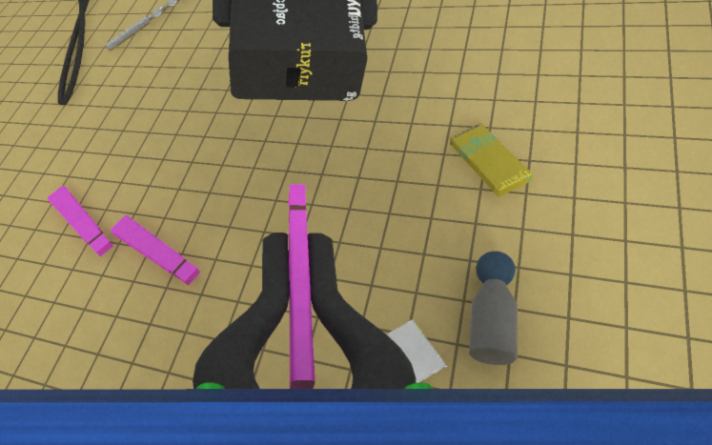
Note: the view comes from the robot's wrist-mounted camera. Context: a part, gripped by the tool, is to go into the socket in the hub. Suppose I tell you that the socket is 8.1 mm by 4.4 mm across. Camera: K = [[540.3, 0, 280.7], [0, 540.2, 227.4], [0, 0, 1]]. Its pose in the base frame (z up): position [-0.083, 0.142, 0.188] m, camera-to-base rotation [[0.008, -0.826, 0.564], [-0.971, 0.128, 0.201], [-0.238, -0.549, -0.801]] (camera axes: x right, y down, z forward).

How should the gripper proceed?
It's lined up and straight, so slide it straight in.

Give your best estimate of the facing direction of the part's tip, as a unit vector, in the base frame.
[1.00, 0.00, 0.07]

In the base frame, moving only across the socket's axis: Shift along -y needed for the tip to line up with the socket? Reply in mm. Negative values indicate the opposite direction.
0

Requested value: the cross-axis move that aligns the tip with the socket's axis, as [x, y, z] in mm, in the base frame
[0.0, 0.0, 0.0]
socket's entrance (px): (293,77)
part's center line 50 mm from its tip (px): (301,379)
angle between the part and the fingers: 13 degrees
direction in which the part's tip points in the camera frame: [-0.01, -0.86, 0.51]
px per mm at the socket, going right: 3.2

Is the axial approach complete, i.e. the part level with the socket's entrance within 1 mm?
no
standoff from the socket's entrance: 43 mm
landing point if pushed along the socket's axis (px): (293,77)
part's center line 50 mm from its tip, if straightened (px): (301,379)
